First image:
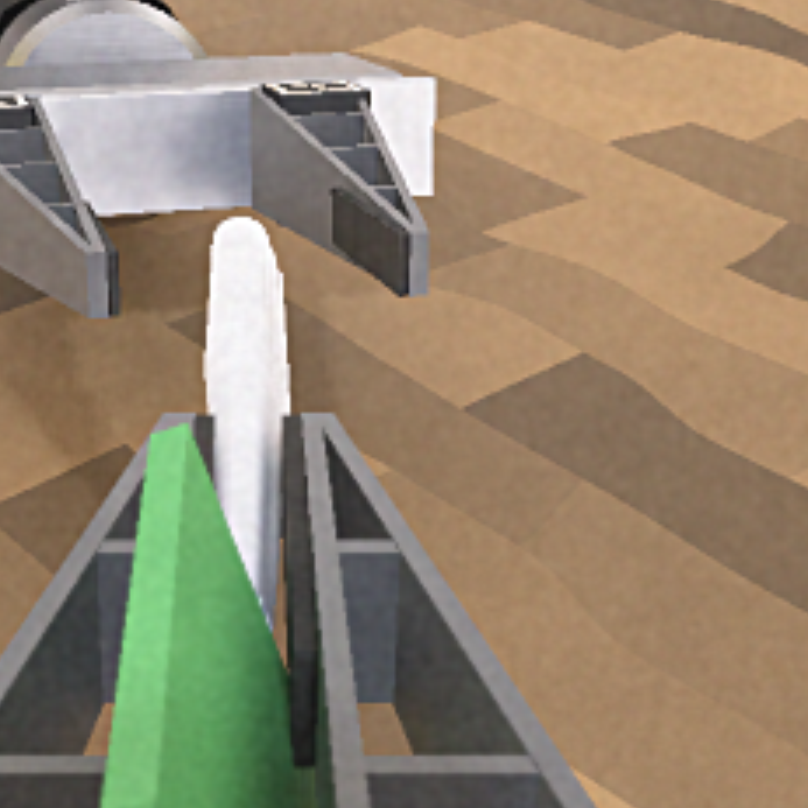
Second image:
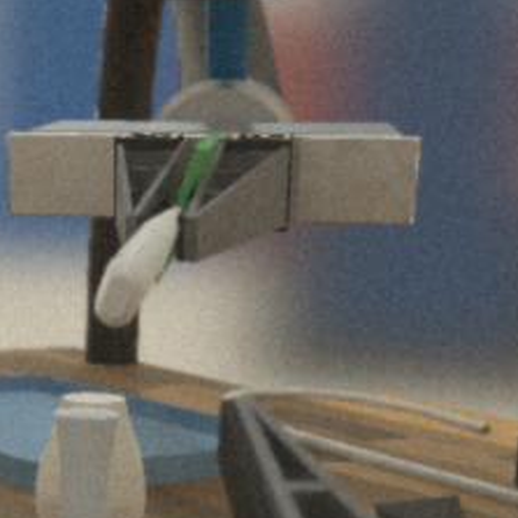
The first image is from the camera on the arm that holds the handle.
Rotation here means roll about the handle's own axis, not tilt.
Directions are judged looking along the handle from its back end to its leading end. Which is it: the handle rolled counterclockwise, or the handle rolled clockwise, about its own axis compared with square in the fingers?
Counterclockwise
